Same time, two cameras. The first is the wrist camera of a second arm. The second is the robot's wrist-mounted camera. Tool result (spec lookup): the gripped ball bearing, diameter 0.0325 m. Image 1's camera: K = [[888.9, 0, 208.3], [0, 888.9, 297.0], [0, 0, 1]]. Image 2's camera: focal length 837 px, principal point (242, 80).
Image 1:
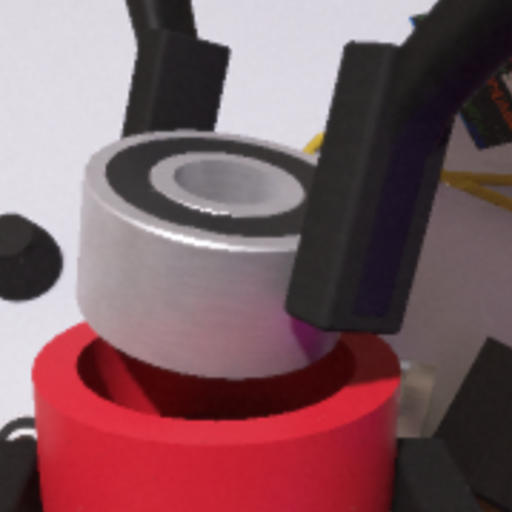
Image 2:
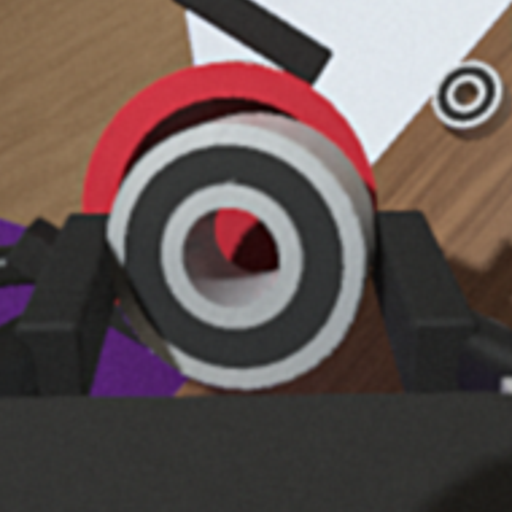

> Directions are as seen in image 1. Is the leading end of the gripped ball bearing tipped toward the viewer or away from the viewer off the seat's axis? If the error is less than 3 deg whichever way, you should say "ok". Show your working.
If it were straight, the gripped ball bearing would be seen about 71° from end-on
It's seen about 60° from end-on
Its rear end leans 71 - 60 = 11° toward the viewer, so its leading end points away from the viewer
=> away

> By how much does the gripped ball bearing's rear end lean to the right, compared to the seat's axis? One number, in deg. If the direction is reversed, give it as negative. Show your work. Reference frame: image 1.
Leading end at (210, 299)
10 mm back along its center line: (221, 225)
If it were straight, that would be at (210, 219)
The difference has a component of 11.2 px to the right
At about 8.54 px/mm, that's 11.2 / 8.54 = 1.3 mm
Its rear end leans asin(1.3 / 10) = 7° that way, so its leading end points to the left
=> 7

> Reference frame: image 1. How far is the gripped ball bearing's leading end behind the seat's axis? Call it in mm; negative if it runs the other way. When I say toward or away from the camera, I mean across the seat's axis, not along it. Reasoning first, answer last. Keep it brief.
Leading end at (210, 299), seat at (216, 357)
Gap along the axis ≈ 5.8 mm
Pushed straight in, it lands at (210, 343)
Its miss has a component of 13.9 px away from the viewer
Scale that way ≈ 3.15 px/mm
Offset = 13.9 / 3.15 = 4.4 mm
=> 4.4
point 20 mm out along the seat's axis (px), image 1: (215, 192)
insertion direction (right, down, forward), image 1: [0.01, 0.95, 0.33]
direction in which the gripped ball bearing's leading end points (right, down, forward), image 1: [-0.12, 0.86, 0.50]
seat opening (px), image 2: (229, 209)
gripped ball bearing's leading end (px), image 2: (258, 230)
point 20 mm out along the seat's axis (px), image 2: (226, 239)
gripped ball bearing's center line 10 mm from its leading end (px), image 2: (241, 246)
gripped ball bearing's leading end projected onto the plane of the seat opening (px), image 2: (257, 221)

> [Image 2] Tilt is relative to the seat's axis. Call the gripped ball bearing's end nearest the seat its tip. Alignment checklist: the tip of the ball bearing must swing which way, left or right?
left

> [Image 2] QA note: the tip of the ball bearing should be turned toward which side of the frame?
Left
